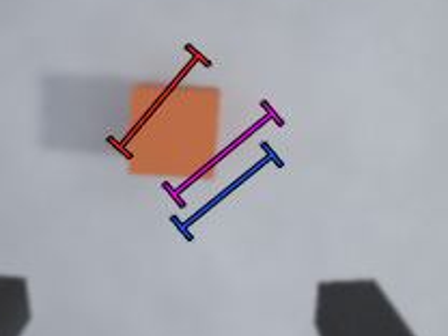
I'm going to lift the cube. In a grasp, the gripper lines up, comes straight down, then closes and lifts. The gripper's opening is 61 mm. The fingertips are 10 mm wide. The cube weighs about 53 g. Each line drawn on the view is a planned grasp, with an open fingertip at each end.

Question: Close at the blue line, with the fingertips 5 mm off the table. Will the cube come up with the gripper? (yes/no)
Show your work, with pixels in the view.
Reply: Open fingertips: (181, 228) and (272, 154)
Way in: clear.
Between the pads: nothing. They close 11 mm to the side of it.
Answer: no
